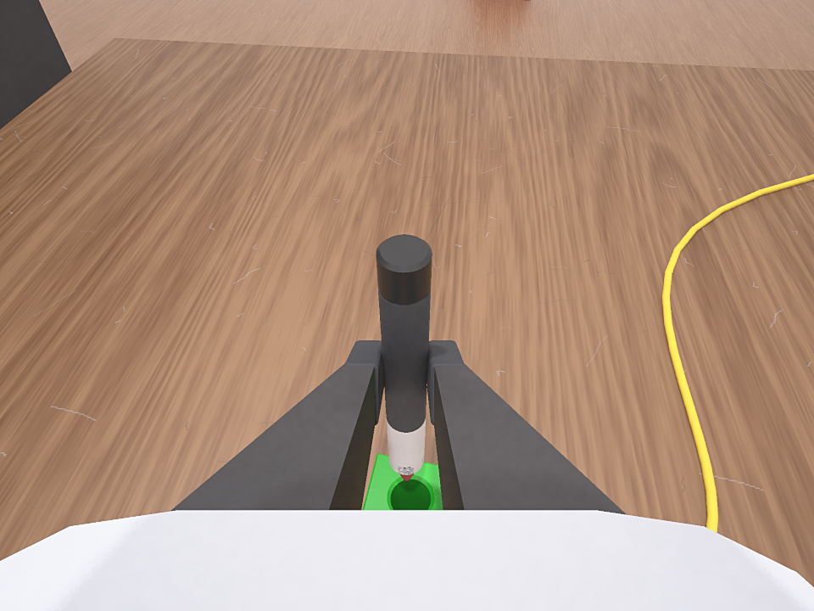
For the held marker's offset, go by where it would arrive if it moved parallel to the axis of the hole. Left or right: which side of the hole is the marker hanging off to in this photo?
left
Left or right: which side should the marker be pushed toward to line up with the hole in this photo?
right
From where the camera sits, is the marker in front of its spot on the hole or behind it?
behind
